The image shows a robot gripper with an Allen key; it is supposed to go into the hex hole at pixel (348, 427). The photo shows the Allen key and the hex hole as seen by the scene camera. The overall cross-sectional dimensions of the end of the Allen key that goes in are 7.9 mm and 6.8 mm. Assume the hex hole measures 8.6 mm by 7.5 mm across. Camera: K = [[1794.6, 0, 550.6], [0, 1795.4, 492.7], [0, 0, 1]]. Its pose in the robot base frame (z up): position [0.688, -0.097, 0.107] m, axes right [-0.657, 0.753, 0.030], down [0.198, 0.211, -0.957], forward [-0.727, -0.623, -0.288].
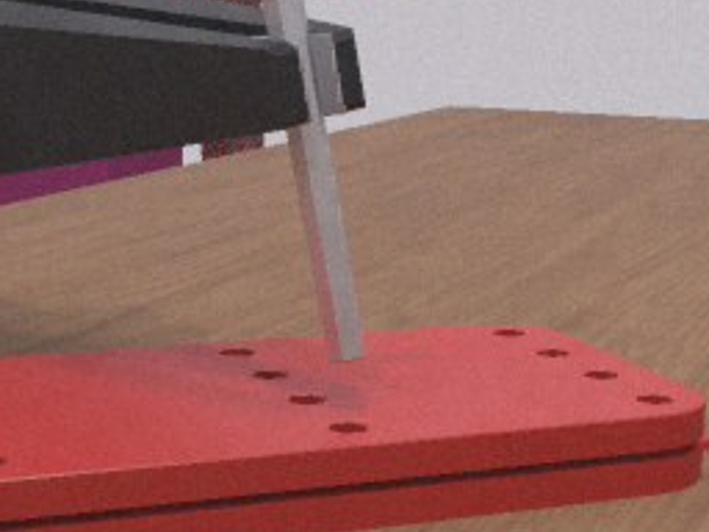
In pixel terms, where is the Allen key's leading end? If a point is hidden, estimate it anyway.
(347, 357)

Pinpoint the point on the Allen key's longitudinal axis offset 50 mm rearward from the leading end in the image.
(301, 105)

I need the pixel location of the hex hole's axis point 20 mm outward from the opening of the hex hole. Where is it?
(347, 327)

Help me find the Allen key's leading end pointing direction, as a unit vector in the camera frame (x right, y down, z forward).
[0.13, 0.93, 0.36]

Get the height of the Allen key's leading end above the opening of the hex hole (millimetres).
11.6 mm

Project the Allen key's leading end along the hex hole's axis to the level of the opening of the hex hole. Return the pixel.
(347, 414)

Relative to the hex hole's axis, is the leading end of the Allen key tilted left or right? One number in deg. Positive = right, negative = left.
9.6

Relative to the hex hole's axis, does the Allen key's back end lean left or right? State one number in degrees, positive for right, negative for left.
-9.6

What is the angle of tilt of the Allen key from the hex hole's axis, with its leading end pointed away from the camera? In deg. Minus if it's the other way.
3.3

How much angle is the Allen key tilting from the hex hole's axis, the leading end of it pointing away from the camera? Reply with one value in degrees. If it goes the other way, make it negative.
3.3

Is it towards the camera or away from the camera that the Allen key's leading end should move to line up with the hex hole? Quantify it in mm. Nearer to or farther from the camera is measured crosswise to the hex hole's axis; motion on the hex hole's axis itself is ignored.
Towards, 10.7 mm

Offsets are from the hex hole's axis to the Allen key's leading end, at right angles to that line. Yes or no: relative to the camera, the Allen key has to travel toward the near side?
Yes

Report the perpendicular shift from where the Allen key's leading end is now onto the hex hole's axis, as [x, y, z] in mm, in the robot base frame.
[7.2, 8.0, 0.0]

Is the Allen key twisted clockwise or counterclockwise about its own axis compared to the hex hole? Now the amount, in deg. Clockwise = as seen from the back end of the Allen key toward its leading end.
Can't tell exactly from this view: probably between 13.0° clockwise and 20.0° counterclockwise. A closer look or another angle would help.

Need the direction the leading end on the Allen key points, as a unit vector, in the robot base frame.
[-0.16, 0.07, -0.98]
